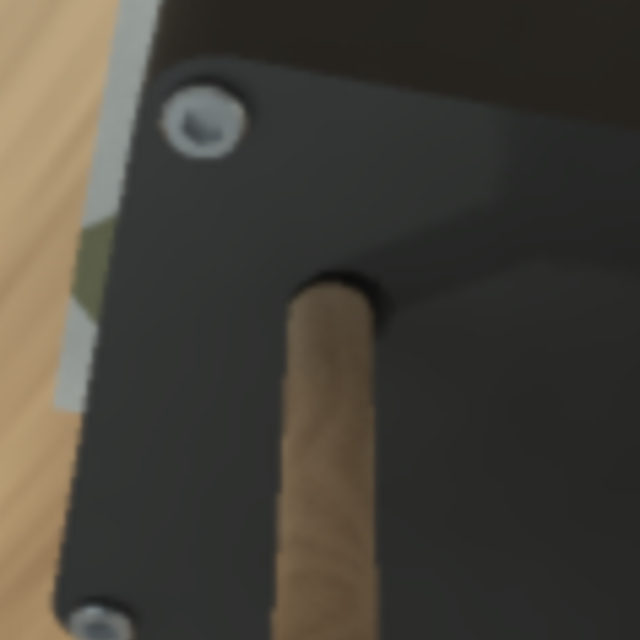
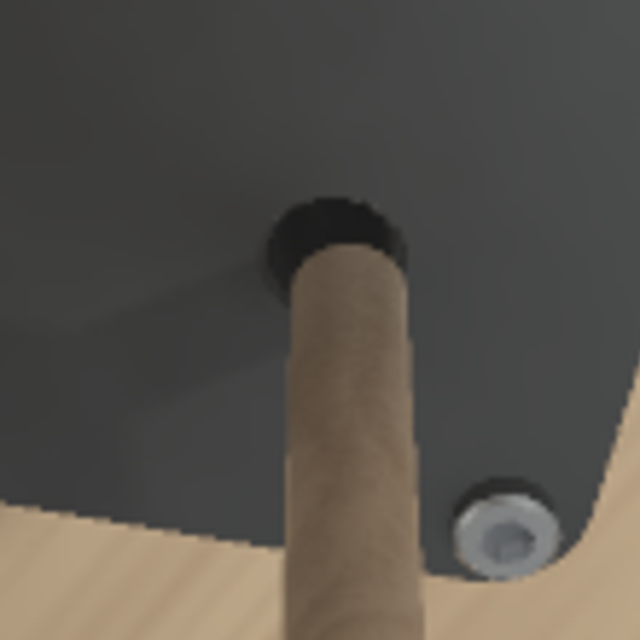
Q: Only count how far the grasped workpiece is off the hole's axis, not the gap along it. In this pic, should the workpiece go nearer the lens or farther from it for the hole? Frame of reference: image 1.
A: Farther
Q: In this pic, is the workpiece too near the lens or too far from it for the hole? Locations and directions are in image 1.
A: Too near
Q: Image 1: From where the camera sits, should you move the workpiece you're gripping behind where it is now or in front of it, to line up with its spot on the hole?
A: Behind
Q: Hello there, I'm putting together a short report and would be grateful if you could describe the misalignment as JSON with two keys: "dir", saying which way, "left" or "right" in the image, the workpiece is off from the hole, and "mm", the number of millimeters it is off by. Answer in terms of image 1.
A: {"dir": "left", "mm": 1.0}
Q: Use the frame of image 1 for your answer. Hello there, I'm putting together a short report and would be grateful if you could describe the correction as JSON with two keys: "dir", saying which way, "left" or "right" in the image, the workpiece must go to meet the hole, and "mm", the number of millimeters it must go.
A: {"dir": "right", "mm": 1.0}
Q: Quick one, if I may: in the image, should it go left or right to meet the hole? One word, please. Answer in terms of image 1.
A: right
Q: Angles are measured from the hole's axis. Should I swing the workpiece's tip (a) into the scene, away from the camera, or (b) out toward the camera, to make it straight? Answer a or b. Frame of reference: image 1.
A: a
